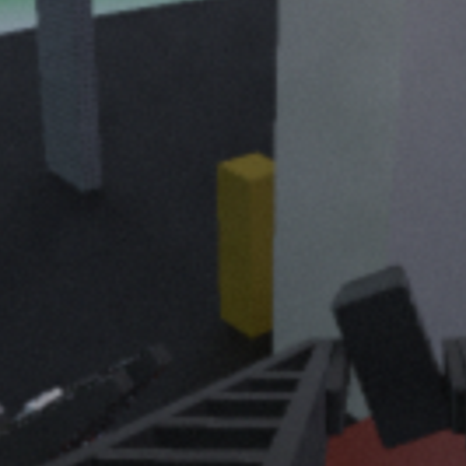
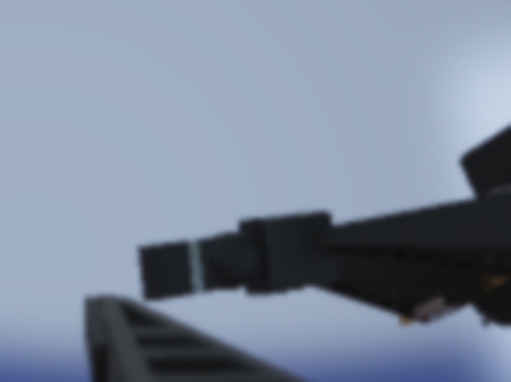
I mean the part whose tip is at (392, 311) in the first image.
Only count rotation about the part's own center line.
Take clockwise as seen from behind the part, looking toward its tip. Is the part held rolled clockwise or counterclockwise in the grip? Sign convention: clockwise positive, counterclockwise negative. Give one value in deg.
-19
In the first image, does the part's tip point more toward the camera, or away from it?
Away
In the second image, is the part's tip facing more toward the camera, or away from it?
Toward
